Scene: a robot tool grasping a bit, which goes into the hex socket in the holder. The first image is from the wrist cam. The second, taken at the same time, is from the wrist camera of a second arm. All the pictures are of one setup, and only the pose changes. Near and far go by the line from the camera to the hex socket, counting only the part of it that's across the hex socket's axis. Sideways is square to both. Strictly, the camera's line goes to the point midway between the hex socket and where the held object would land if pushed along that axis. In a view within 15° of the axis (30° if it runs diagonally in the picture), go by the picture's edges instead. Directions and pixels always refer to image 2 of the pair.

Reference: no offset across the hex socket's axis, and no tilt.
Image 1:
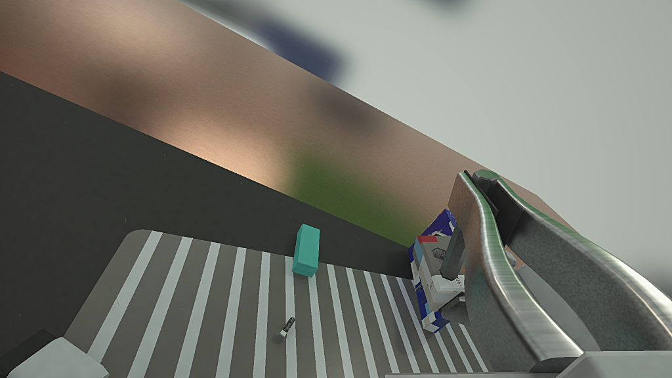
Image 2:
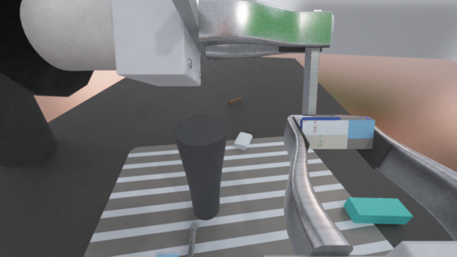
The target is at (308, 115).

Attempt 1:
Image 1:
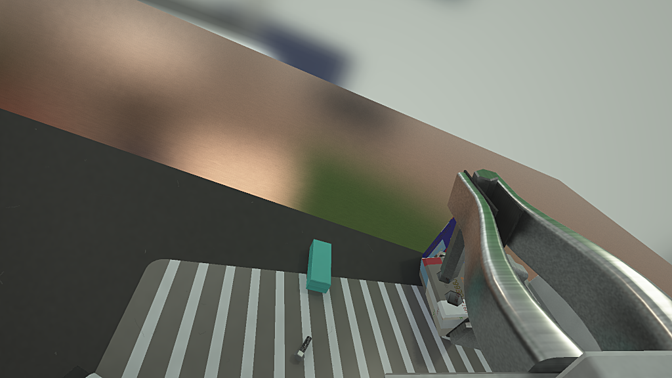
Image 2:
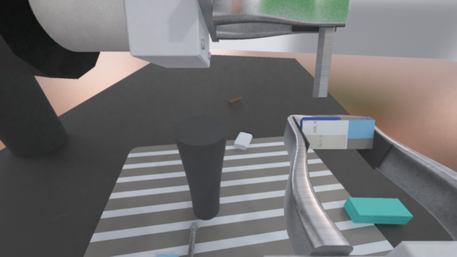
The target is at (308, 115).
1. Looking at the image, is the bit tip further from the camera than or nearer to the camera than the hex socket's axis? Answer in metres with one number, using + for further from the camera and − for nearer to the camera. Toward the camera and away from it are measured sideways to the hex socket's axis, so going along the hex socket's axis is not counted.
+0.0047
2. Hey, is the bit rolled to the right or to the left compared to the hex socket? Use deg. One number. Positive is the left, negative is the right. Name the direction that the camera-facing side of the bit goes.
+6
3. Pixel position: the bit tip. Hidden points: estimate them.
(319, 97)
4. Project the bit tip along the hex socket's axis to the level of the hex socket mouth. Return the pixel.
(318, 115)

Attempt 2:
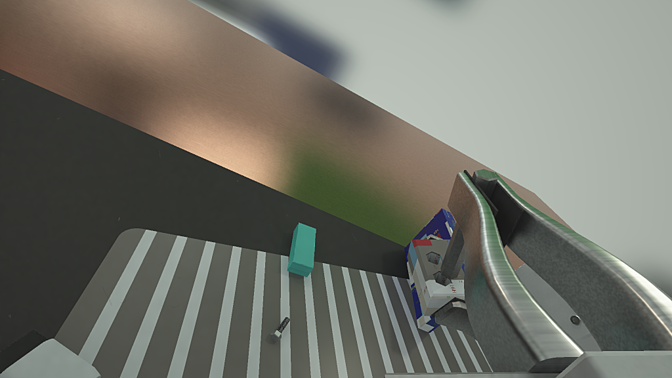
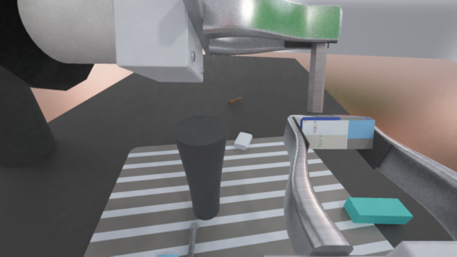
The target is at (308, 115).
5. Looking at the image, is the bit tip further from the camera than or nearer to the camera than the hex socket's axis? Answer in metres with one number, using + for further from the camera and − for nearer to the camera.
-0.0023
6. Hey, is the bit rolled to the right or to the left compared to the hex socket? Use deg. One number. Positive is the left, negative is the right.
+12
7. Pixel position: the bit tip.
(314, 113)
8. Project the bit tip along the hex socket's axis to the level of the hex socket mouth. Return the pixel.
(314, 115)

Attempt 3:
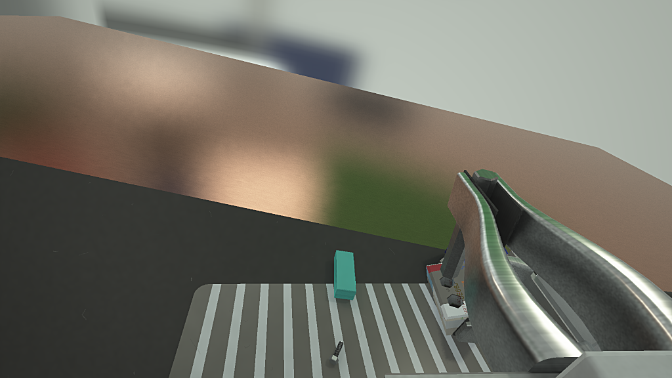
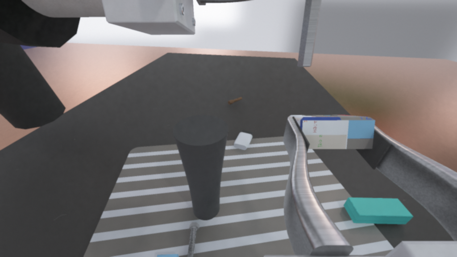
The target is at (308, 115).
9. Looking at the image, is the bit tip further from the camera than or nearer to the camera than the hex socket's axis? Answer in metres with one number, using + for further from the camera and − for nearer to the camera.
+0.0030
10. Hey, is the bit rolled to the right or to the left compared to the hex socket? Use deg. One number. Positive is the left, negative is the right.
+2
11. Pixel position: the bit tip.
(304, 66)
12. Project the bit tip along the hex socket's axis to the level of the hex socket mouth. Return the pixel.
(301, 115)
